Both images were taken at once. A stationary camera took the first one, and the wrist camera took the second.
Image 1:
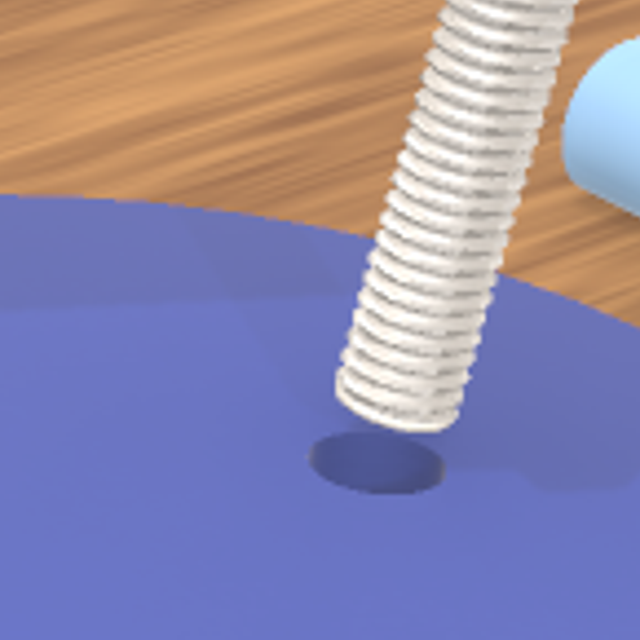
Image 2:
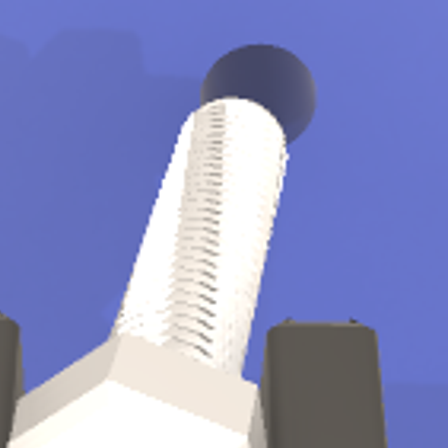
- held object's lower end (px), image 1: (393,405)
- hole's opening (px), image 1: (377,463)
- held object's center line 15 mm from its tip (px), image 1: (457,185)
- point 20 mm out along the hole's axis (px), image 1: (414,164)
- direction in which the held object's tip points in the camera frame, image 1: [-0.21, 0.89, 0.40]
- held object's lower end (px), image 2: (234,146)
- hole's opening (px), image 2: (258,99)
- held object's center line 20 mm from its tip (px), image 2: (198,273)
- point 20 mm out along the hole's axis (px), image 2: (273,224)
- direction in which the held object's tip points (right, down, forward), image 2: [0.17, -0.47, 0.87]
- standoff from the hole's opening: 2.6 mm
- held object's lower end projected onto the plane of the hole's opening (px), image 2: (232,131)
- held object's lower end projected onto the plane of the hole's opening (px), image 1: (389,442)
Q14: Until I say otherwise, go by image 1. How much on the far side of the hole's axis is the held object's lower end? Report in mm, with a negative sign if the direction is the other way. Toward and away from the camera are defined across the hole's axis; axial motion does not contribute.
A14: +3.1
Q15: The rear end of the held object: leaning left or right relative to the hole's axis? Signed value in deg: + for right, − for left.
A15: +8
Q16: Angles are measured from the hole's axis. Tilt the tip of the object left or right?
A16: Right
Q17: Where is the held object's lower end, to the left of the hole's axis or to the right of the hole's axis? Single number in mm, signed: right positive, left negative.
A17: +0.6
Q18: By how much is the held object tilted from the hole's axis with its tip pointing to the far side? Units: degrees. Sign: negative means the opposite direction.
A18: -2
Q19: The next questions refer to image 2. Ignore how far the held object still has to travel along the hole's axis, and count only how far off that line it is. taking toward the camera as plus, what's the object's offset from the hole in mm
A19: -2.3 mm
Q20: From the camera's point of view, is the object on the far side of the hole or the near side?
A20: The far side
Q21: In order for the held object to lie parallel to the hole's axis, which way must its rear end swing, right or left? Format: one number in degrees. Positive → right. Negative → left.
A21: +8
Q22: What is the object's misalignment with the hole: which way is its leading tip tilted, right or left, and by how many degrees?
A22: Right, 8 degrees
